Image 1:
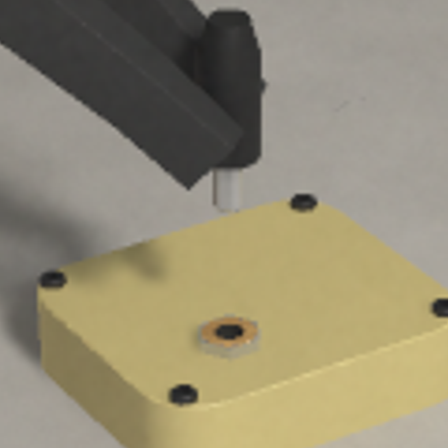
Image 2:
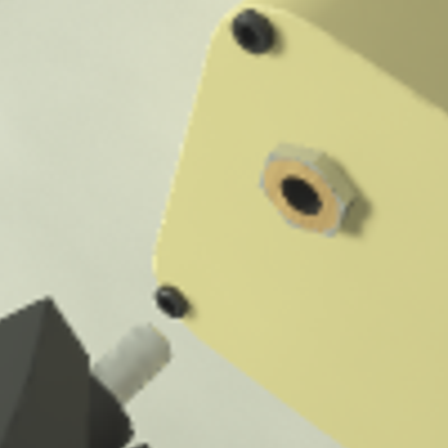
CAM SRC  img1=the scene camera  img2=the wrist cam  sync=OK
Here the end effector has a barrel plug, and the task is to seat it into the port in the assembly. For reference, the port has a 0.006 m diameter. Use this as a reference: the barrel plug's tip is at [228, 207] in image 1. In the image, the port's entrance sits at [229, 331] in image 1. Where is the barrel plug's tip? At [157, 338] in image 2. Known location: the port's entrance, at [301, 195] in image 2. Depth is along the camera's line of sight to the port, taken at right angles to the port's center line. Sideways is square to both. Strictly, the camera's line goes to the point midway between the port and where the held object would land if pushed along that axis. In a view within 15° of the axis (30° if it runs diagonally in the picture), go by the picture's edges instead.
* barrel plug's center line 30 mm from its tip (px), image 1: [228, 61]
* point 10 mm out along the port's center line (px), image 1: [228, 286]
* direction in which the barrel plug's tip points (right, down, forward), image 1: [0.01, 0.82, 0.57]
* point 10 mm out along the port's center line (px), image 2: [252, 246]
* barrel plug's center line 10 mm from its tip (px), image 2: [96, 397]
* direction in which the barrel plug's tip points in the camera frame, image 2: [0.66, -0.52, 0.54]
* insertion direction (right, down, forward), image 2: [0.64, -0.53, 0.56]
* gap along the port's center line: 0.0271 m
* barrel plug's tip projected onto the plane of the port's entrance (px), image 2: [296, 193]
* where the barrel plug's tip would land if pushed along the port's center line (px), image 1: [231, 332]
